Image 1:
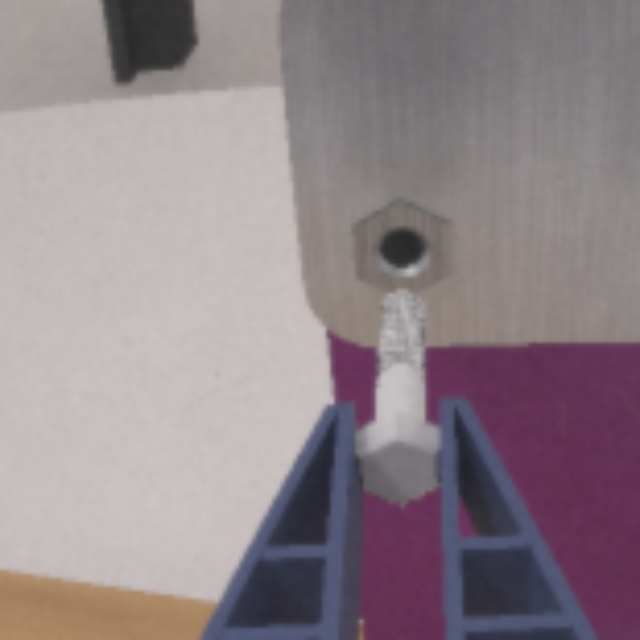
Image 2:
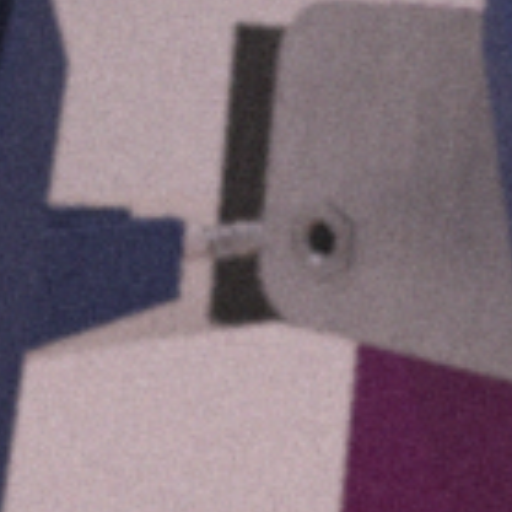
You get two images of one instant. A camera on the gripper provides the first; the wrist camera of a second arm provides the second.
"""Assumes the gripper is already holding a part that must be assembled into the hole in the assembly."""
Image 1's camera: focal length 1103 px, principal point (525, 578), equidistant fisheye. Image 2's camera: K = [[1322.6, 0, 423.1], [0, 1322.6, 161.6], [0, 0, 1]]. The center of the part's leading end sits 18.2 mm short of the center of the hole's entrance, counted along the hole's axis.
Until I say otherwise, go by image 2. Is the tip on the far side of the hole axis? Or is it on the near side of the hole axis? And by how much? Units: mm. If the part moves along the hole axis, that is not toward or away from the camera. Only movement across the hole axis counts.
near side, 1 mm
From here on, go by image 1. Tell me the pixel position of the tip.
(402, 308)
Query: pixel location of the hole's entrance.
(402, 252)
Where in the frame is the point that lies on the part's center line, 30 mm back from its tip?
(399, 452)
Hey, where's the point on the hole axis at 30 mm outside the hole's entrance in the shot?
(399, 370)
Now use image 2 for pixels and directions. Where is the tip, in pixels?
(259, 238)
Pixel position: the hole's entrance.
(318, 240)
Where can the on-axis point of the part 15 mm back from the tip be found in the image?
(203, 242)
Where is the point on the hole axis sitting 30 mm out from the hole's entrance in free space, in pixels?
(213, 250)
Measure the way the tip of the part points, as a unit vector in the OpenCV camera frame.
[0.55, -0.01, 0.84]
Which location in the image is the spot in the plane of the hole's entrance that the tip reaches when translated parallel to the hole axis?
(320, 232)
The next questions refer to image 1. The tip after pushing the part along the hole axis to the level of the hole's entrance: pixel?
(404, 242)
